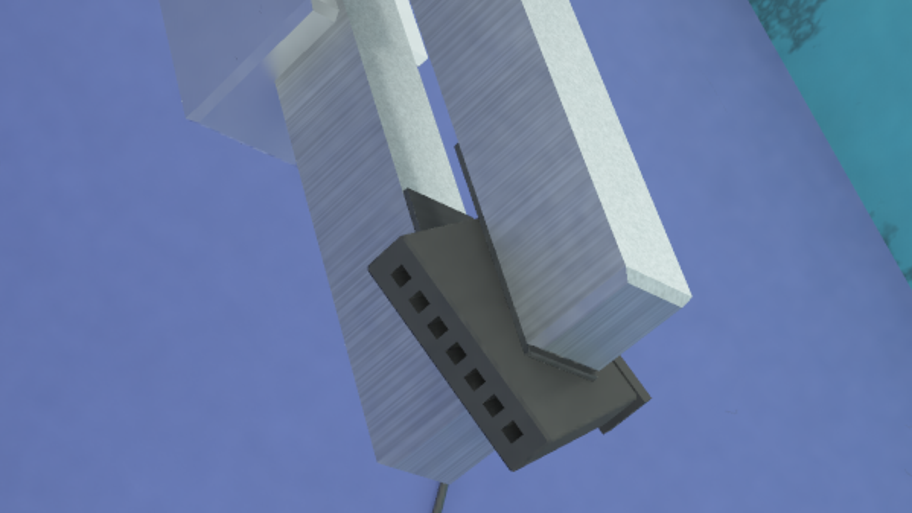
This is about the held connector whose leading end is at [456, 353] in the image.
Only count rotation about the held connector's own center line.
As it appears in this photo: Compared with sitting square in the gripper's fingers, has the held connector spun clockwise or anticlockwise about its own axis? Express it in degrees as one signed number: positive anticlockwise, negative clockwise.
+1
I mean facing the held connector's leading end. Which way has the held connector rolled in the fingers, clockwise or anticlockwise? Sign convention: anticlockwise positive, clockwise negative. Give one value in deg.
+1
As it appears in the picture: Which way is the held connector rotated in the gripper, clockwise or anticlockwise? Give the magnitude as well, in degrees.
Anticlockwise, 1°
